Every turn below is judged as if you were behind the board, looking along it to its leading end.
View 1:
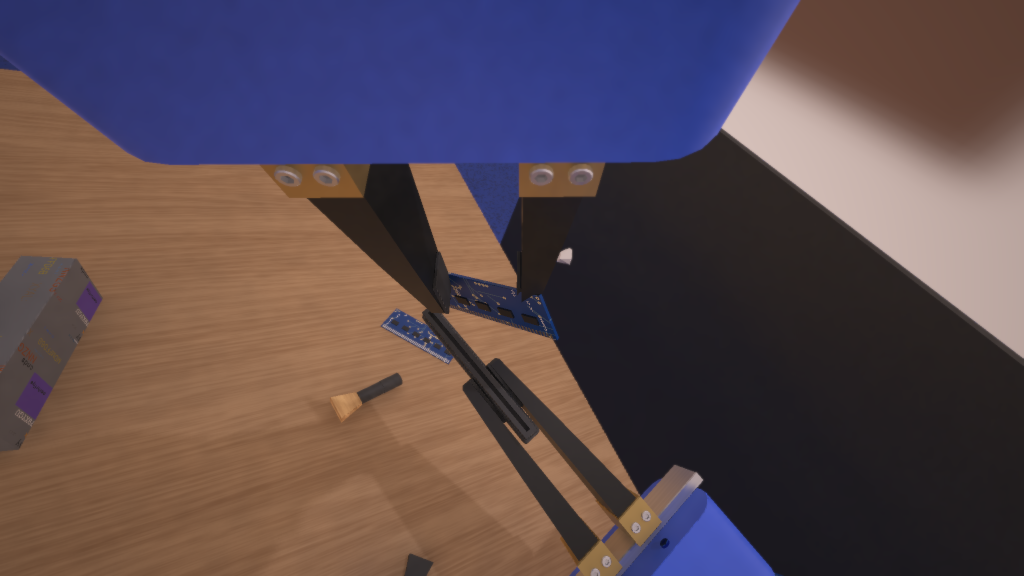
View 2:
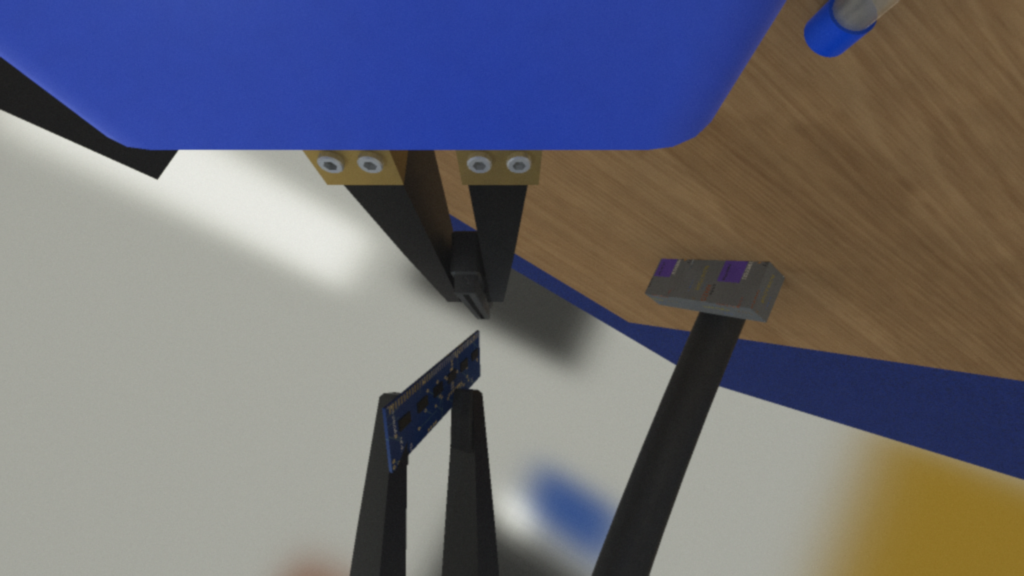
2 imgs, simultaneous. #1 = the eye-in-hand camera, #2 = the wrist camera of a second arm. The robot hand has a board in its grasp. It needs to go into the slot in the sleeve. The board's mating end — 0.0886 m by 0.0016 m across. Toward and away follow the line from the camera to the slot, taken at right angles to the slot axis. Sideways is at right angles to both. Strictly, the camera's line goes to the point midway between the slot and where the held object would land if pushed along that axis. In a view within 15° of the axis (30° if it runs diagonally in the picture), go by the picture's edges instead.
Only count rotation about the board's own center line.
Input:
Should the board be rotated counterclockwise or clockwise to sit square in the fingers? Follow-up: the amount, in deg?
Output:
Counterclockwise, 31.0°
